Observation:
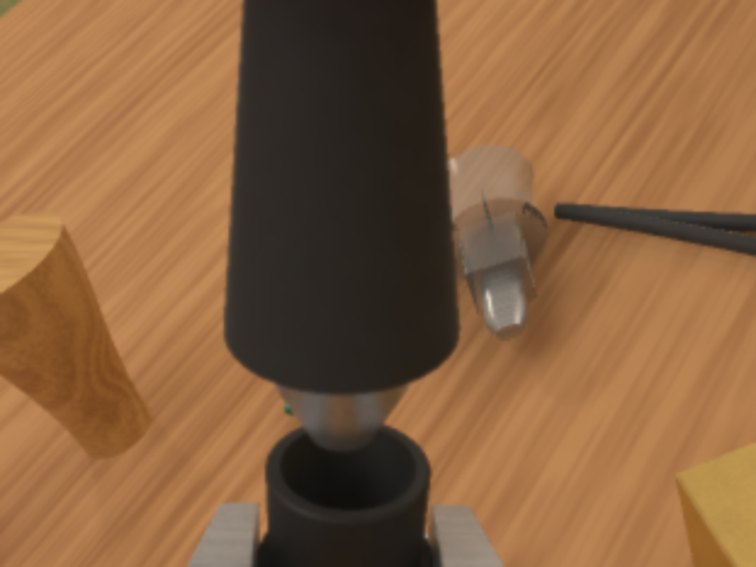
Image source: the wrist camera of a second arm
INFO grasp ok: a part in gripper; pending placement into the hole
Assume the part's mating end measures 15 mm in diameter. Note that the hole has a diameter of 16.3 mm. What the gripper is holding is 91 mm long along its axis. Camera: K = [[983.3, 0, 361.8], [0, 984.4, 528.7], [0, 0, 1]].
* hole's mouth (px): x=348, y=465
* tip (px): x=342, y=430
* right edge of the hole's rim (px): x=416, y=467
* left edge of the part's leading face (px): x=309, y=429
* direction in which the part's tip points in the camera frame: [-0.01, 0.72, 0.69]
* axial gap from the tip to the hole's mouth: 6.3 mm
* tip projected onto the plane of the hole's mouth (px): x=341, y=473
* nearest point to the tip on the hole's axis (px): x=349, y=422
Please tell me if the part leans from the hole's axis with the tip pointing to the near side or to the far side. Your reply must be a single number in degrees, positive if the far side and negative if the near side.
1.2
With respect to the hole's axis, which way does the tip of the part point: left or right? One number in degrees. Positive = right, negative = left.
1.5
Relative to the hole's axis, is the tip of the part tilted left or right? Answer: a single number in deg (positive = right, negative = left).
1.5
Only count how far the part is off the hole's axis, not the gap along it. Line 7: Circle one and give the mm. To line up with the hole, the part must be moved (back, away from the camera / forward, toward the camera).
Back, away from the camera, 1.5 mm
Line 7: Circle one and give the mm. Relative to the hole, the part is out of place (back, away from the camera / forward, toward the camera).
Forward, toward the camera, 1.5 mm
